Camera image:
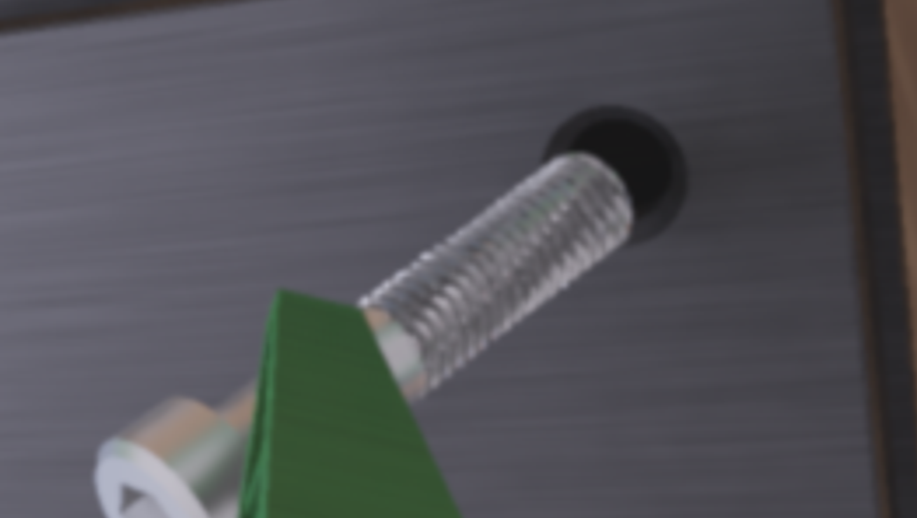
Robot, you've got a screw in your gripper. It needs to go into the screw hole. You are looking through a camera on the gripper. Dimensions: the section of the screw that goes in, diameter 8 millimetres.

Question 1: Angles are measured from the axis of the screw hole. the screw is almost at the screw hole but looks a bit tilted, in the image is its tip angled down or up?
its tip is angled up.
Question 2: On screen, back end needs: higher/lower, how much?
Higher, 15°
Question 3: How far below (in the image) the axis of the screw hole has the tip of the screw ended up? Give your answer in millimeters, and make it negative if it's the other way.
1.1
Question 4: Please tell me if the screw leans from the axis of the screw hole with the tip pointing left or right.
right
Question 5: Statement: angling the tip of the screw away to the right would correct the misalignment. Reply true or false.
false
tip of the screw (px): (592, 198)
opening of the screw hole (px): (613, 177)
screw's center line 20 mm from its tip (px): (412, 333)
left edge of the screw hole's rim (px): (559, 170)
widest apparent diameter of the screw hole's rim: 110 px
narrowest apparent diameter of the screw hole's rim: 103 px
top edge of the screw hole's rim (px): (617, 124)
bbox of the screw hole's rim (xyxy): [559, 124, 668, 229]
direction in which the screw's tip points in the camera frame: [0.71, -0.54, 0.46]
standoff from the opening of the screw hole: 2.0 mm
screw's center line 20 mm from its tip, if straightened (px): (527, 298)
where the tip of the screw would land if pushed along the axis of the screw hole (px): (597, 189)
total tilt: 30 degrees
